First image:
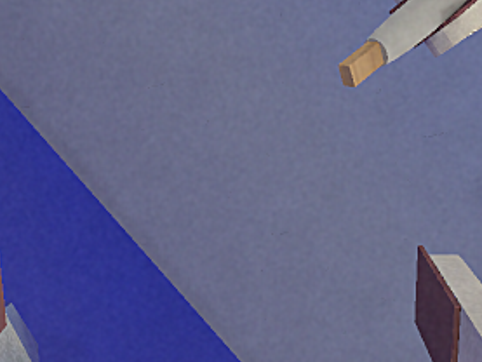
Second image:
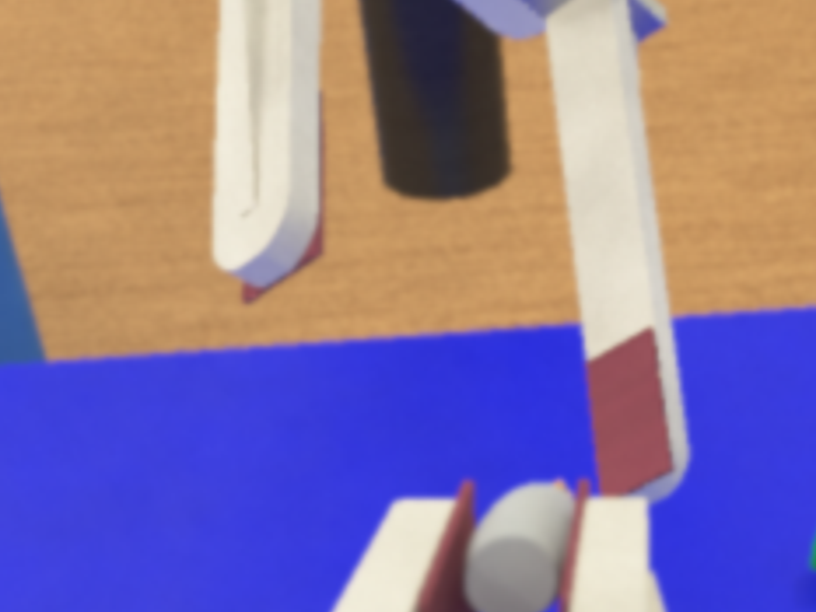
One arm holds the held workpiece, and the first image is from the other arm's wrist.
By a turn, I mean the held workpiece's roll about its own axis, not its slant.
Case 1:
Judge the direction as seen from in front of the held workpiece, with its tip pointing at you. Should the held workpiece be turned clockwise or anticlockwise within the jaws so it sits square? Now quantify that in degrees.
anticlockwise, 31 degrees
